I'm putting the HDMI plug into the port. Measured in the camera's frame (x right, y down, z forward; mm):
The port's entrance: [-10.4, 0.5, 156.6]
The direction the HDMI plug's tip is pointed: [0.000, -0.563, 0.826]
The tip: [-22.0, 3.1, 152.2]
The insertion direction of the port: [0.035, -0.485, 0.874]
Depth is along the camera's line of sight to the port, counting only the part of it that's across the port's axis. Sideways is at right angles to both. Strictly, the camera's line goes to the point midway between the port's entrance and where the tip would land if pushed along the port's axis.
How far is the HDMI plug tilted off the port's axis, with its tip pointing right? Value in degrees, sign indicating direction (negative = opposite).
-3

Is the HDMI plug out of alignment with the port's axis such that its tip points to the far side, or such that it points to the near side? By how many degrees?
5 deg to the near side

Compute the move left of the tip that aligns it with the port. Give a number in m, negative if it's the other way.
-0.0110

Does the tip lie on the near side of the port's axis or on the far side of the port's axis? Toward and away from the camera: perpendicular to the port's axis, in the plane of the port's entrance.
far side
